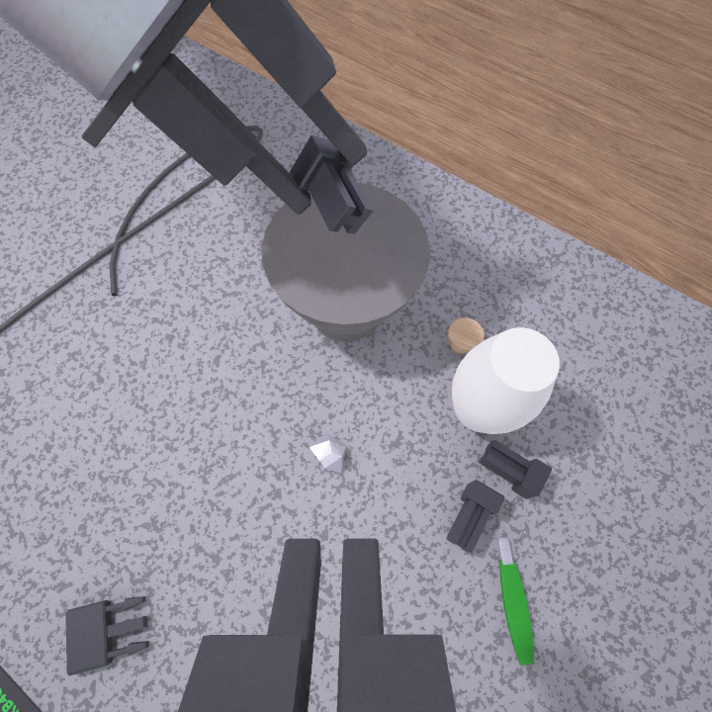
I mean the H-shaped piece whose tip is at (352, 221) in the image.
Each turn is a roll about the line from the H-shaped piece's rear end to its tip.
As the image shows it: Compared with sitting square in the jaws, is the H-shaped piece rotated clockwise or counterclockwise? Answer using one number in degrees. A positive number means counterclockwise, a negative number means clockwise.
+20
